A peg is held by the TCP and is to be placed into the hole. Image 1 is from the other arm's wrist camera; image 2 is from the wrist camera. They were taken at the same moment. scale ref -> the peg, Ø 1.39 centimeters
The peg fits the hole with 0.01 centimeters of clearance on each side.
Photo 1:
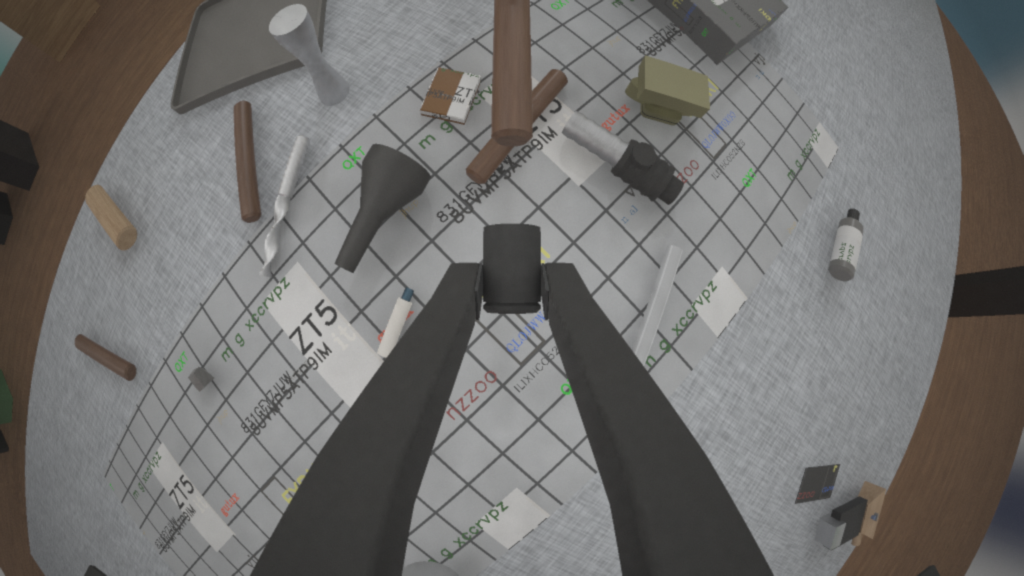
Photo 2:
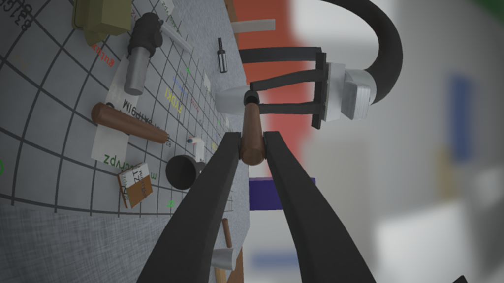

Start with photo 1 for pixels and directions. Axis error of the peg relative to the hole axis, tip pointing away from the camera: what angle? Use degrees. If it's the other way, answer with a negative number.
0
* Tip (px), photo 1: [511, 141]
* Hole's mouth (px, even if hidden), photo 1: [511, 228]
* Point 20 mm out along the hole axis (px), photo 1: [511, 168]
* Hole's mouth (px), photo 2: [251, 101]
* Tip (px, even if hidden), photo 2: [251, 109]
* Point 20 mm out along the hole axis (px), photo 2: [251, 106]
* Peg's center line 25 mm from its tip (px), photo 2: [251, 117]
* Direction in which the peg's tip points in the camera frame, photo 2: [-0.01, -0.44, 0.90]
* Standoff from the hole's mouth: 29.8 mm
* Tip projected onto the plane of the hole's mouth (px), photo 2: [251, 101]
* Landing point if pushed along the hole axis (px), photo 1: [511, 228]
